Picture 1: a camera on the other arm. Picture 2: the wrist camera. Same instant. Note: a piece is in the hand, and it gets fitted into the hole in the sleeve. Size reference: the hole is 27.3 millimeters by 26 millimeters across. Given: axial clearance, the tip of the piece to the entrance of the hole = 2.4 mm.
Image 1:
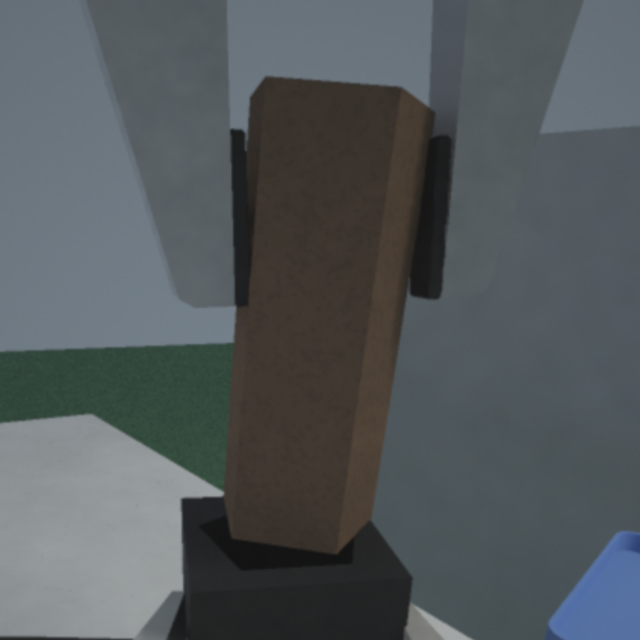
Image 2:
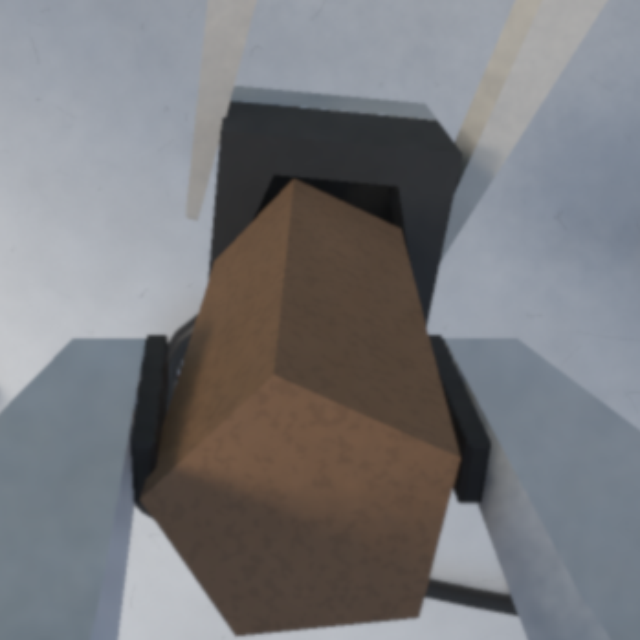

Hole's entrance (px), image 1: (283, 533)
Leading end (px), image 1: (293, 516)
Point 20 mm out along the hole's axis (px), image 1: (287, 415)
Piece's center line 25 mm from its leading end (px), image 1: (309, 367)
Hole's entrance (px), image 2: (324, 261)
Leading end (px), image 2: (311, 274)
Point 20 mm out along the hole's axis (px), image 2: (333, 319)
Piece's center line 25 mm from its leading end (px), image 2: (309, 346)
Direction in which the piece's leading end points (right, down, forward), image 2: [0.09, -0.45, 0.89]
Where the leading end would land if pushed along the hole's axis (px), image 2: (310, 267)
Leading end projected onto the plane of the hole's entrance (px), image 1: (292, 529)

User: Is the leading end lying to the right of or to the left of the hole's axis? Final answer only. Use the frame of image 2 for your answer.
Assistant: Left

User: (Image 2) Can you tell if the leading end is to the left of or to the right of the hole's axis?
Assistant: Left

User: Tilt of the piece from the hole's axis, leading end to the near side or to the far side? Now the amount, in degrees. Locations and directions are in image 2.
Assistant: 2.2° to the far side

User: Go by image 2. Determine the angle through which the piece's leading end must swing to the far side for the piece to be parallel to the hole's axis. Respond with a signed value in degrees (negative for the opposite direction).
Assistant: -2.2

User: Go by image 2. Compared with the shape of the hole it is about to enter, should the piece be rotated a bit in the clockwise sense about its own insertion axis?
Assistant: No

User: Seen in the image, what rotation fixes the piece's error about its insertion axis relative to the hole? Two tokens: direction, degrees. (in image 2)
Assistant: anticlockwise 19.1

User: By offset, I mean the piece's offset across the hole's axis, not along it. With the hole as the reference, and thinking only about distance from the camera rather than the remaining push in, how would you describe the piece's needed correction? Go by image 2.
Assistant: Closer to the camera

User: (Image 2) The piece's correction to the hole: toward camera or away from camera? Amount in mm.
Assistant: Toward camera, 1 mm.

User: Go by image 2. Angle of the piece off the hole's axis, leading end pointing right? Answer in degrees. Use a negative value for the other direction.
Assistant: +2.8

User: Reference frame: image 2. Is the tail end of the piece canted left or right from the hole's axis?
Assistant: Left

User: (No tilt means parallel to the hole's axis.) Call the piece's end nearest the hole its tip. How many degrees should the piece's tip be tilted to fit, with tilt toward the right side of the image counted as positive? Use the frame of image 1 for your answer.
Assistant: 3.5°

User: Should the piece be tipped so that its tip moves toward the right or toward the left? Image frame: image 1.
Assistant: Its tip should move toward the right.
